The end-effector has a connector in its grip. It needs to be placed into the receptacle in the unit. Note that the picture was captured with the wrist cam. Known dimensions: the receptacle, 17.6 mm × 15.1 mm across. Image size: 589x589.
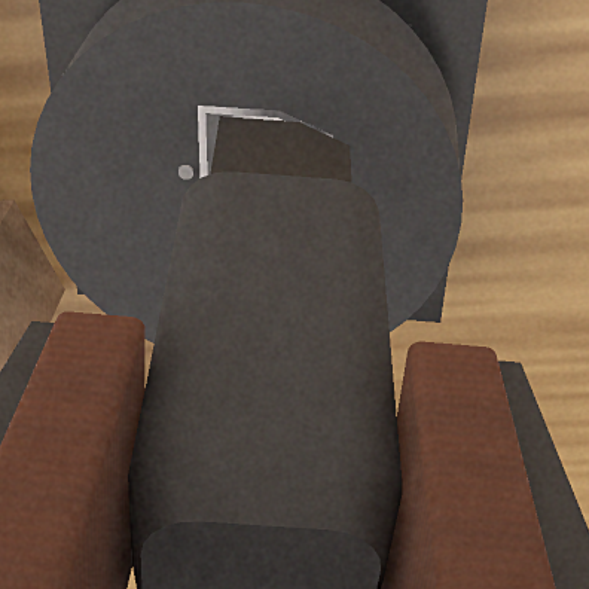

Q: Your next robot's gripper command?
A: Tilt the connector's back end 4 degrees left, pivoting on its tip. Roll it 3 degrees counterclockwise, as seen from its back end. Move the connector 2.1 mm left and 6.1 mm to the far side. Then guide it straight in.
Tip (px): (281, 184)
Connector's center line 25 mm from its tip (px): (273, 328)
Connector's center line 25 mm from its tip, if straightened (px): (254, 322)
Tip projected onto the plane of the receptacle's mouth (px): (289, 140)
